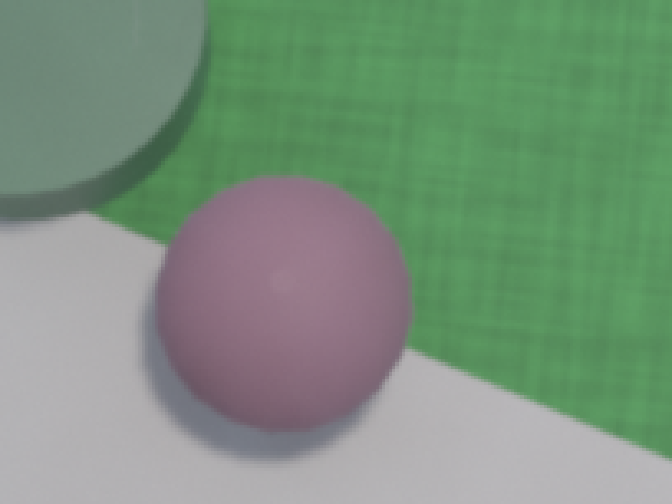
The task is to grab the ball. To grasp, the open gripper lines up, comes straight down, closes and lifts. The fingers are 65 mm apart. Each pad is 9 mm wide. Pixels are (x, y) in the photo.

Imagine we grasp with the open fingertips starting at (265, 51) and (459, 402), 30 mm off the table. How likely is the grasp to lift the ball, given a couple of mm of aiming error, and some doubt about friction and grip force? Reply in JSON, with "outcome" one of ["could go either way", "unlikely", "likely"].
{"outcome": "unlikely"}
